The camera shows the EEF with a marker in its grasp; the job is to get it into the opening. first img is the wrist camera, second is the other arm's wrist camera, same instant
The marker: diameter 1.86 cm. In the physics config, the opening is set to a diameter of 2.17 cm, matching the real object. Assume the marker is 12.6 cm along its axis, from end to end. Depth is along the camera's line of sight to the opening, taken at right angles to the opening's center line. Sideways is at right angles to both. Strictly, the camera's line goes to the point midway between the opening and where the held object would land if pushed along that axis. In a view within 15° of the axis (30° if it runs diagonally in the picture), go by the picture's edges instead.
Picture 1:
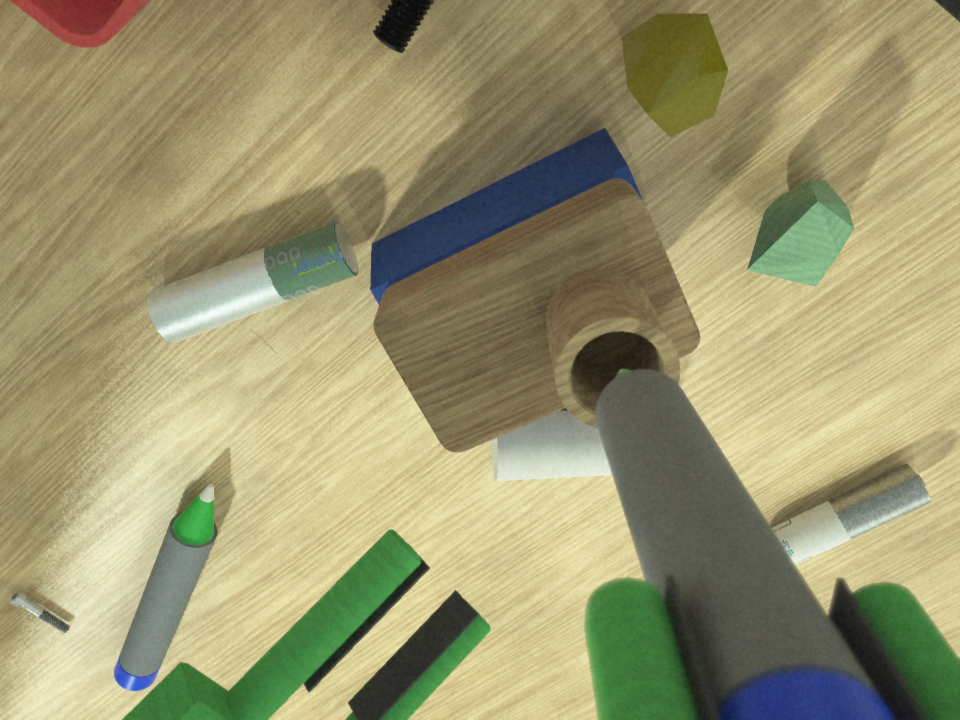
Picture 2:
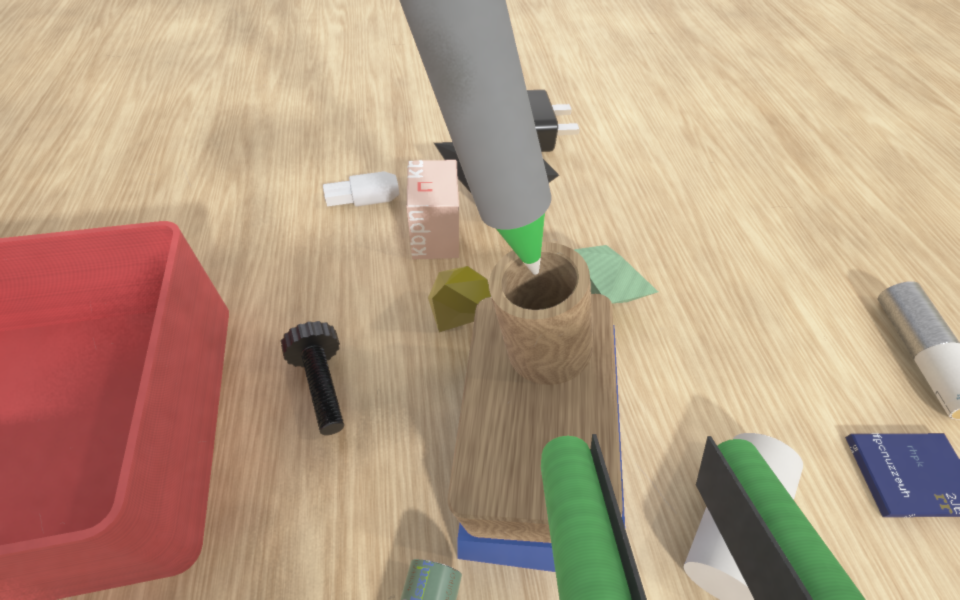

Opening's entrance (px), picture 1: [617, 375]
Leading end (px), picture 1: [622, 372]
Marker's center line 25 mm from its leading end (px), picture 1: [641, 412]
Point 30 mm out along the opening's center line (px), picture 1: [639, 439]
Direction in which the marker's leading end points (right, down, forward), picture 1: [0.02, -0.31, 0.95]
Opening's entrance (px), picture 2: [538, 278]
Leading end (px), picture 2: [535, 272]
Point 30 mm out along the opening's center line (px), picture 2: [525, 198]
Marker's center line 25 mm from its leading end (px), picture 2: [515, 204]
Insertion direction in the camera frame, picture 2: [0.20, 0.61, 0.76]
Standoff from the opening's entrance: 0.0012 m
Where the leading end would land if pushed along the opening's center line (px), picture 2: [536, 274]
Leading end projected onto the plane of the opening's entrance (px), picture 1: [621, 370]

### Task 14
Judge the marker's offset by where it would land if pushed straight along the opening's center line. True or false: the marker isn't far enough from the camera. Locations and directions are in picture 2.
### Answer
False

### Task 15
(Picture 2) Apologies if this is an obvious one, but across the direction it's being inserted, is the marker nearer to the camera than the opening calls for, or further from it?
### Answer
further

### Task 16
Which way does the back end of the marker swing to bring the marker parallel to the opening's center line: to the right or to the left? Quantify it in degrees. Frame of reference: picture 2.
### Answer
5° right

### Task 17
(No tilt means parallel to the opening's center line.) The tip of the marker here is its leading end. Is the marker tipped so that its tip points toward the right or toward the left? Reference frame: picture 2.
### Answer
Its tip points toward the right.

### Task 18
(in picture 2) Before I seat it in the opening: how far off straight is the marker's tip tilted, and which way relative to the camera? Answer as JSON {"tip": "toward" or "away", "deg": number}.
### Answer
{"tip": "toward", "deg": 3}

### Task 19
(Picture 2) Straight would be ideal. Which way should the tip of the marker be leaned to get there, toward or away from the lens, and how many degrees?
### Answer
Away from the lens, 3°

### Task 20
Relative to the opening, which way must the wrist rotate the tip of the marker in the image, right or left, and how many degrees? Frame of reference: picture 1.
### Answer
Right, 2 degrees

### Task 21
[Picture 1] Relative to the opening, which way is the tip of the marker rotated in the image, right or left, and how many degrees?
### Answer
Left, 2 degrees
